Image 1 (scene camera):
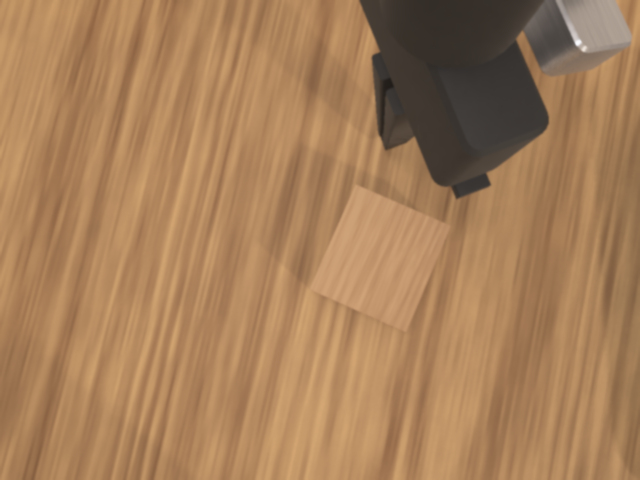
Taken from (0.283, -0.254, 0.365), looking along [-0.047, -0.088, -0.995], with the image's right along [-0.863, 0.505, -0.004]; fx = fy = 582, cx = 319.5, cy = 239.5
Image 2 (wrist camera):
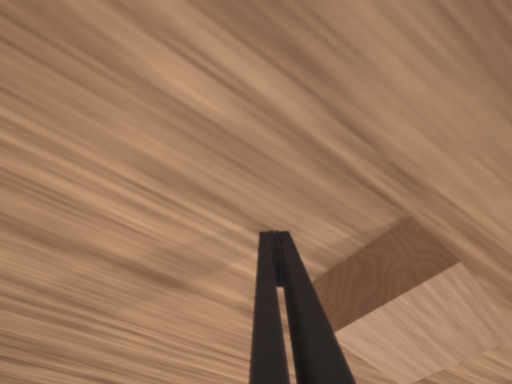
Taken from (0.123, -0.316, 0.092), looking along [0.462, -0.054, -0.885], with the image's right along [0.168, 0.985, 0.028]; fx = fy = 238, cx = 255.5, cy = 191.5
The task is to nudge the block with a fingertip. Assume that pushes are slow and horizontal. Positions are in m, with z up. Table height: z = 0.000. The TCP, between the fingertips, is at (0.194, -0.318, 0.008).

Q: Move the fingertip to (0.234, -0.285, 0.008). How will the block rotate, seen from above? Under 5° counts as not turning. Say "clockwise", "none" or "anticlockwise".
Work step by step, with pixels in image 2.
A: The push goes from (273, 242) to (346, 291).
In image 2, it goes mostly right.
The center of mass is at (406, 306). Projected to the push's height, it's at (399, 294).
The push's line passes below the center of mass.
Pushing right, below the center of mass, turns it counterclockwise.
Answer: anticlockwise

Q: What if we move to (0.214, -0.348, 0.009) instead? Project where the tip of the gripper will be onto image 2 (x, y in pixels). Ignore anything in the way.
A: (219, 283)
